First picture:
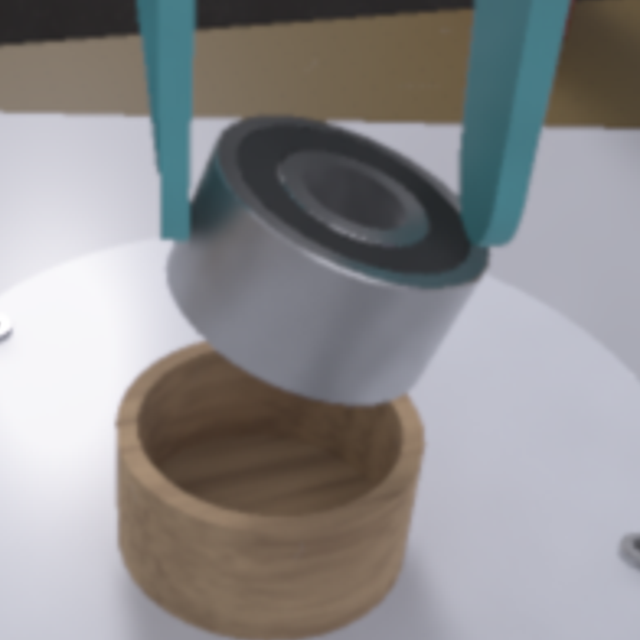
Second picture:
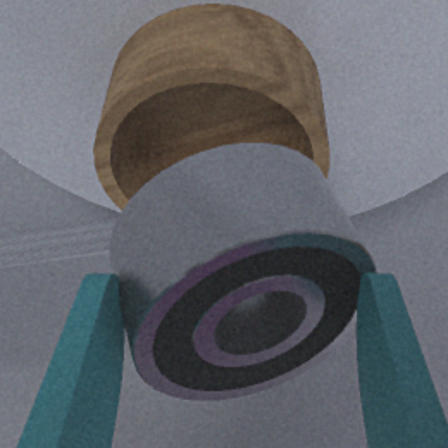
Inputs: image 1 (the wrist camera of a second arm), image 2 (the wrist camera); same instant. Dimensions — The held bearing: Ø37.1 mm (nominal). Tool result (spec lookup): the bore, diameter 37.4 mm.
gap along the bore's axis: 1.84 cm
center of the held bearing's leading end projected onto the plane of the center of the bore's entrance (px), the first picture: (287, 414)
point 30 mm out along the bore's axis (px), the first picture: (284, 242)
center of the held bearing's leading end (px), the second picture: (223, 231)
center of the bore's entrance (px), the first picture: (269, 424)
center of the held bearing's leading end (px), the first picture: (297, 308)
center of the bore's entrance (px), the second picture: (212, 164)
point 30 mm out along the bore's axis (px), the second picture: (204, 300)
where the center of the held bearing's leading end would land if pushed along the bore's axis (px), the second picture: (226, 155)
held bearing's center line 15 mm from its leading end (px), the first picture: (344, 216)
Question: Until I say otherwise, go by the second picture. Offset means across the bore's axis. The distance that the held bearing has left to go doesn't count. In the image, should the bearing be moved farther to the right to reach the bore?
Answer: No
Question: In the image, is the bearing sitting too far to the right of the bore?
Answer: Yes
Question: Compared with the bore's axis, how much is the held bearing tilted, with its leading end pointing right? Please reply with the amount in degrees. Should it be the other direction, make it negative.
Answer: -18
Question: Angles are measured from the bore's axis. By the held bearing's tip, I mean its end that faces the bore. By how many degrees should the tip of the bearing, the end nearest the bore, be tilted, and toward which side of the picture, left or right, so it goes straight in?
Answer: 18° to the right
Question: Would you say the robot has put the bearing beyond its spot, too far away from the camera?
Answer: No
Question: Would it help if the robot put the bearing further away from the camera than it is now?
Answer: Yes
